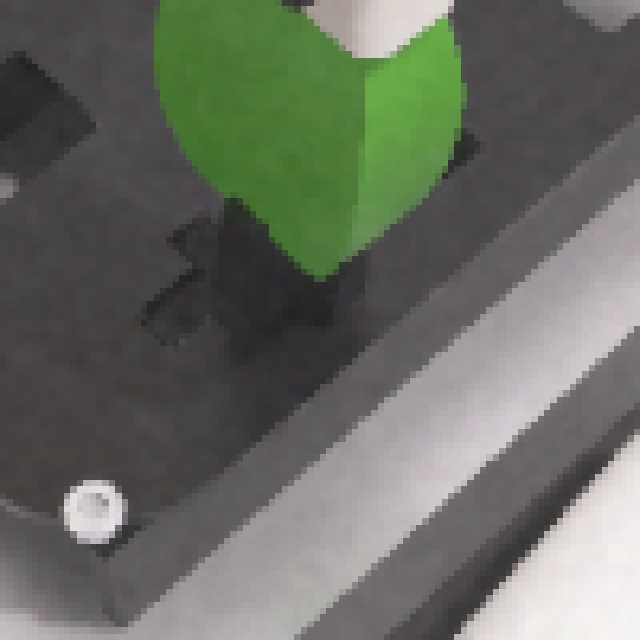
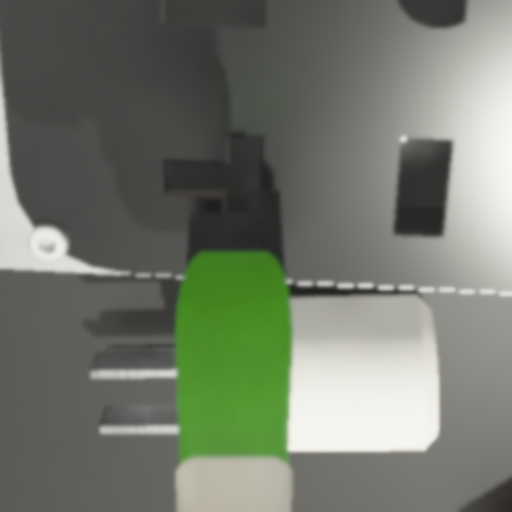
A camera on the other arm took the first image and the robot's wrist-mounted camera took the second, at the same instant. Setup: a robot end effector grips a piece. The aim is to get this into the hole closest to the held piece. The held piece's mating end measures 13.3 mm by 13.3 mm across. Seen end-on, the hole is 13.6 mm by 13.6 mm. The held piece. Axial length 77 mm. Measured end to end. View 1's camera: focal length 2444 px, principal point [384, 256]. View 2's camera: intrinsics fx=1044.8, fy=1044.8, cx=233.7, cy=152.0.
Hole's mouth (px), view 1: [205, 289]
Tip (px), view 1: [270, 295]
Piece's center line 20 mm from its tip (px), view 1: [288, 186]
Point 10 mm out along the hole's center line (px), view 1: [197, 234]
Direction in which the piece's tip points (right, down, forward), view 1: [-0.13, 0.54, 0.83]
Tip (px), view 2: [234, 224]
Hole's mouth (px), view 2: [213, 179]
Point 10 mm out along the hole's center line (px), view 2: [206, 210]
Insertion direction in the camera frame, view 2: [0.08, -0.42, 0.90]
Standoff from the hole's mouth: 2 mm
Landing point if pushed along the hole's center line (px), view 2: [235, 218]
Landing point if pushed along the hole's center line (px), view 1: [271, 305]
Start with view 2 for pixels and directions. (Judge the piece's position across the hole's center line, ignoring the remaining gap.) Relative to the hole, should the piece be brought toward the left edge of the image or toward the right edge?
It should be brought toward the left edge.
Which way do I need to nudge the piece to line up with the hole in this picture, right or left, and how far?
Left, 4 mm
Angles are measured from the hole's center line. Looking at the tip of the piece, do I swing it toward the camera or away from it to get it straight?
Away
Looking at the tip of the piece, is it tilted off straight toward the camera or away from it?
Toward
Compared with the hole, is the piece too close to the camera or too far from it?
Too far
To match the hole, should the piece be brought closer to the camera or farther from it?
Closer
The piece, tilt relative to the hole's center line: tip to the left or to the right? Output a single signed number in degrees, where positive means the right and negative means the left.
-6
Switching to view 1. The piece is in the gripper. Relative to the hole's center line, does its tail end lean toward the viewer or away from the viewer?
Toward
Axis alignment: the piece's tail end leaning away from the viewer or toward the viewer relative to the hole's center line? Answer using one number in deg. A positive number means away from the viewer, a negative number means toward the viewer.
-3
